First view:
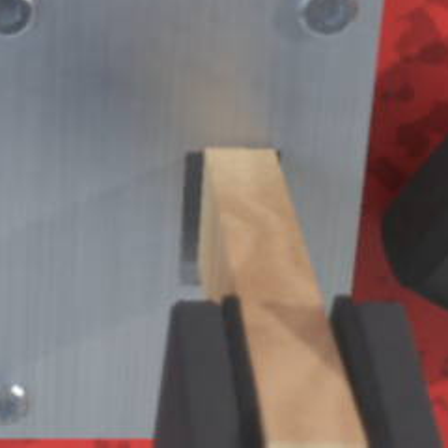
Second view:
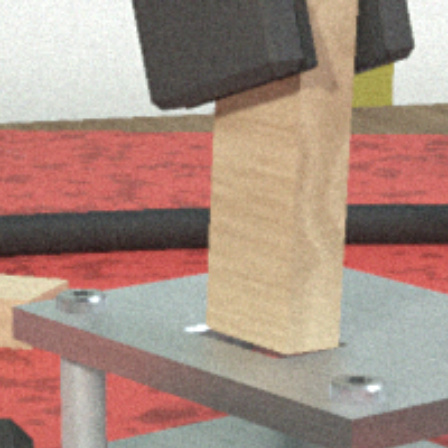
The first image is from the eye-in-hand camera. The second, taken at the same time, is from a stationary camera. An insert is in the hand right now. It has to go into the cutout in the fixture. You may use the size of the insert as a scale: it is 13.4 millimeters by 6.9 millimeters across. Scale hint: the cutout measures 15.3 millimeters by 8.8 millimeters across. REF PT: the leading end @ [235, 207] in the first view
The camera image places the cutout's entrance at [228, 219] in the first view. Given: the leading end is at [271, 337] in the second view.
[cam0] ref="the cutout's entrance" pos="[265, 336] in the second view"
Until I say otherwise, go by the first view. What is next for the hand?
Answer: Tilt the insert's back end 2° to the right, pivoting on its leading end. Shift the insert 1.1 mm to the left and 1.4 mm away from the viewer. Then push it straight in.
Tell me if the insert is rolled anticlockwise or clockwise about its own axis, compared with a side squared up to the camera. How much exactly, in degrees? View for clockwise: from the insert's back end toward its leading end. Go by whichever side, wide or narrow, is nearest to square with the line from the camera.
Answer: 15° clockwise
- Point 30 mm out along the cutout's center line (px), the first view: [287, 416]
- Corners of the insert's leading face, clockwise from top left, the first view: [205, 148], [274, 149], [265, 264], [197, 263]
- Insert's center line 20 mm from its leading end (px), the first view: [263, 325]
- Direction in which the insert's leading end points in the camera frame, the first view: [0.04, -0.35, 0.94]
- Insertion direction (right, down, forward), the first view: [0.00, -0.36, 0.93]
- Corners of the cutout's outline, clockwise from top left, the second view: [188, 329], [252, 317], [344, 344], [279, 357]
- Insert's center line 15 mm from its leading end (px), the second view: [278, 193]
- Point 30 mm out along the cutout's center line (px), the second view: [266, 47]
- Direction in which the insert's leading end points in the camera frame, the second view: [-0.05, 0.95, 0.30]
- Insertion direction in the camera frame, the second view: [-0.01, 0.95, 0.32]
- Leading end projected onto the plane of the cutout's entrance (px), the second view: [271, 340]
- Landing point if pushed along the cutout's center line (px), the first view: [234, 205]
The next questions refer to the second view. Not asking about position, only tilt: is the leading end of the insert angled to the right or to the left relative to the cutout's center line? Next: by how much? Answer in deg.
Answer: 2° left
